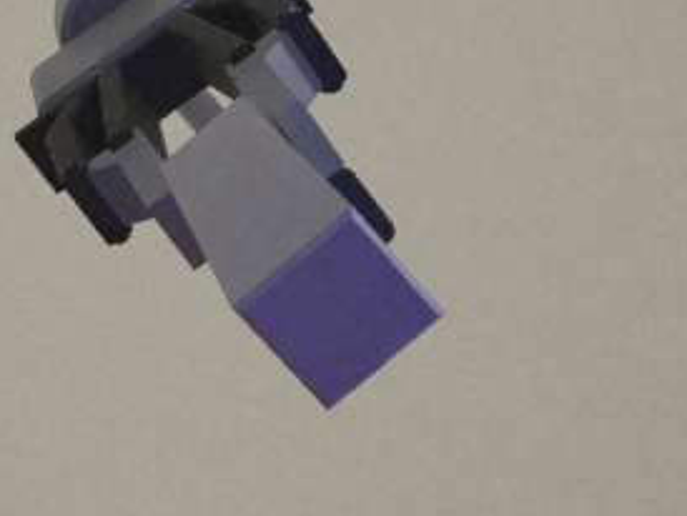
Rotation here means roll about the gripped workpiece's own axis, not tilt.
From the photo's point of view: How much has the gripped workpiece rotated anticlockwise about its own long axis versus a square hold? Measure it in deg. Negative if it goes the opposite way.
6
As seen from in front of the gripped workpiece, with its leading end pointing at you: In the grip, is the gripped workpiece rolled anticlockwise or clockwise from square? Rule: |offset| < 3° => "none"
anticlockwise
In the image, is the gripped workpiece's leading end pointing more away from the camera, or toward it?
toward
